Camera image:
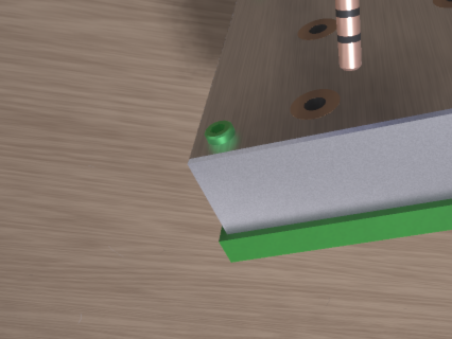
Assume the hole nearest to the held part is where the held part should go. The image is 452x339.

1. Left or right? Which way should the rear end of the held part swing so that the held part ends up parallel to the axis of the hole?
left
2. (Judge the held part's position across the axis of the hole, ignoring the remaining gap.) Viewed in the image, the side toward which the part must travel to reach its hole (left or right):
Left
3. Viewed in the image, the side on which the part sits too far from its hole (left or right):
Right
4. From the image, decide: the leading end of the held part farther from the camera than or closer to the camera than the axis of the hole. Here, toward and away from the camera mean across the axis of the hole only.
closer
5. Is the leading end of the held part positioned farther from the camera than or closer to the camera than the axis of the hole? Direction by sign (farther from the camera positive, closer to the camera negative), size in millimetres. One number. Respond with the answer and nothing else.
-3
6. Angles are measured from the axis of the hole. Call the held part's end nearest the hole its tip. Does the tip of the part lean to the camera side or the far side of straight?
It leans to the camera side, by 10°.
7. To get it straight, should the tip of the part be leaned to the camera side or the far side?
Lean it 10° to the far side.
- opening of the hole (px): (314, 104)
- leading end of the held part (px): (350, 68)
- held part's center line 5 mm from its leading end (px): (348, 34)
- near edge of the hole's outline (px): (316, 110)
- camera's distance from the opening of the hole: 8.7 cm
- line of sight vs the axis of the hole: 59°
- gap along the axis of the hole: 6 mm
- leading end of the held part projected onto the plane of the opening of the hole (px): (357, 101)
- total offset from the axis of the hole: 8 mm
